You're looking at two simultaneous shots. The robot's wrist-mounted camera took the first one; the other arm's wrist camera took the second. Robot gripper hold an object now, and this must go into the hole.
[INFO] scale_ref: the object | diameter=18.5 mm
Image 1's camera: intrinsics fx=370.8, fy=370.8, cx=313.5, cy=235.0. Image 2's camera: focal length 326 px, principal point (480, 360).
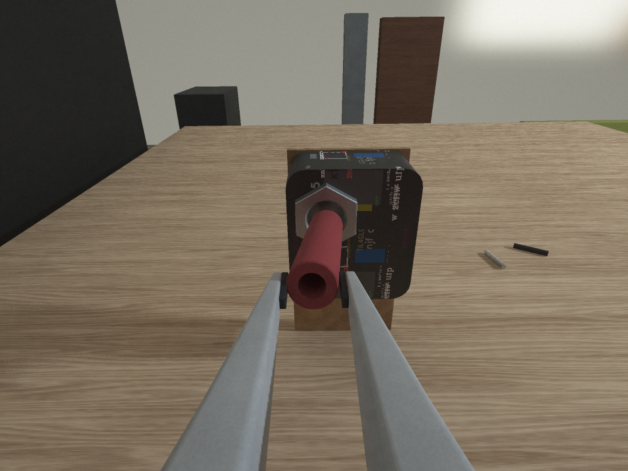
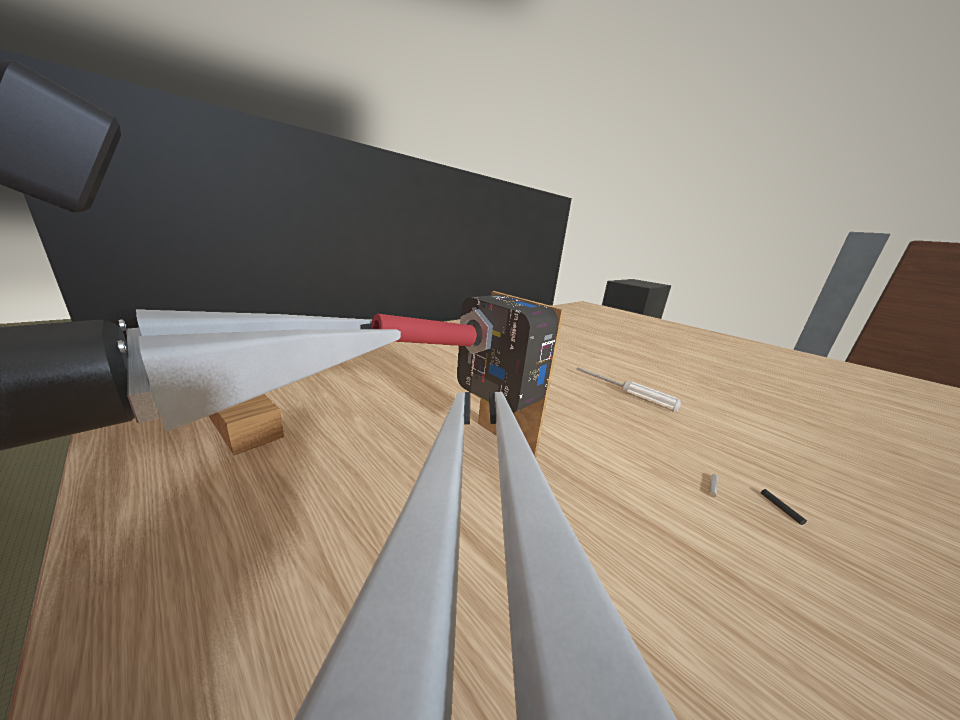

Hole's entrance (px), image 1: (326, 219)
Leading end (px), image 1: (326, 226)
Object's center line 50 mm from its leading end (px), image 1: (319, 254)
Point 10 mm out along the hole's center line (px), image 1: (326, 227)
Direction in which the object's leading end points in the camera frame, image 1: [0.09, -0.27, 0.96]
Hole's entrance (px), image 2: (472, 332)
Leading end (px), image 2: (469, 335)
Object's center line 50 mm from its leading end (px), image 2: (419, 331)
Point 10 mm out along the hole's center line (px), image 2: (464, 334)
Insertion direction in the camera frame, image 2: [0.71, -0.20, 0.67]
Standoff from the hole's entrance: 3.7 mm
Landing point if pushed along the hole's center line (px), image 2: (472, 335)
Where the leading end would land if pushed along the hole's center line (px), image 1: (326, 223)

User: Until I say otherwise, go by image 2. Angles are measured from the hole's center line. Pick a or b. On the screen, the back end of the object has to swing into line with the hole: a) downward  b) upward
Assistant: a

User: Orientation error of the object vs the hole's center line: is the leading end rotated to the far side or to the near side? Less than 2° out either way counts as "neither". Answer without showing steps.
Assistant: neither

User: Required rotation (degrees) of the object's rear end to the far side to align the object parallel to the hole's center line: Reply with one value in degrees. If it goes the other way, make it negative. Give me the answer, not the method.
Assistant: -1

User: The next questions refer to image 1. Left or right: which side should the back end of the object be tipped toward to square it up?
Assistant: Right

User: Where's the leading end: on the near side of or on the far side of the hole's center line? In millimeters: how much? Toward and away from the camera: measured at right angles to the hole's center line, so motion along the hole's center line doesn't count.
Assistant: Far side, 2.2 mm

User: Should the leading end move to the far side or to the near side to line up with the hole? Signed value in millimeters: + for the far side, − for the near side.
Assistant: -2.2
